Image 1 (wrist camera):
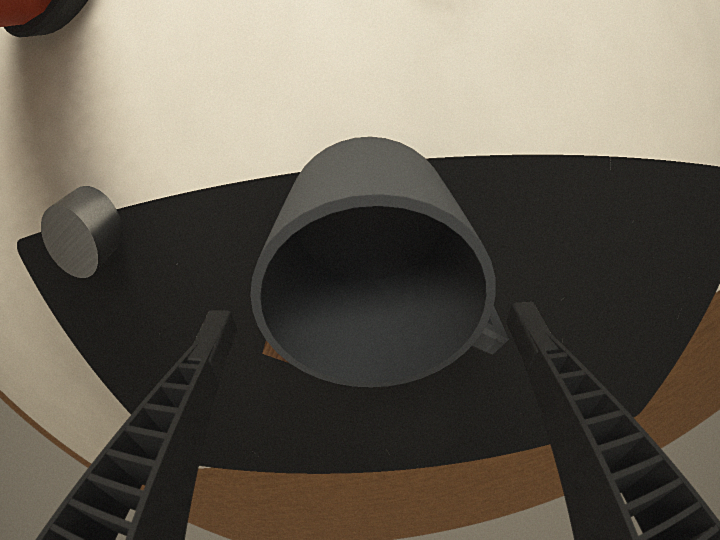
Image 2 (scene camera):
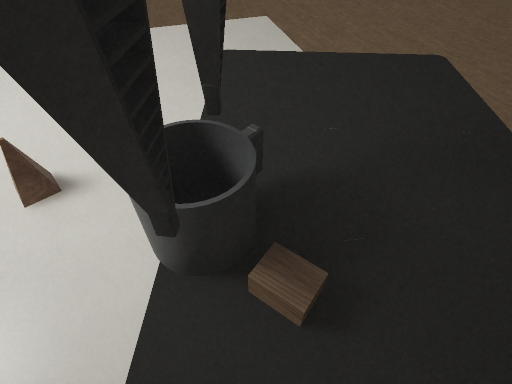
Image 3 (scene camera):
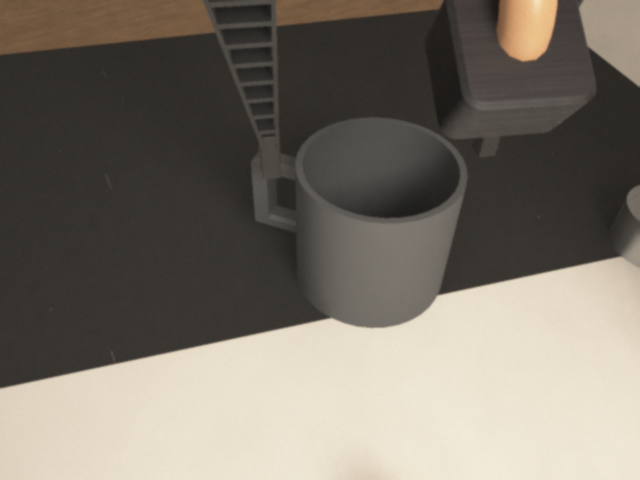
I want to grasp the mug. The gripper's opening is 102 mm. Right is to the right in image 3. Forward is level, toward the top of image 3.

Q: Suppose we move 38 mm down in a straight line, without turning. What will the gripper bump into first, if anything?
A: Nothing
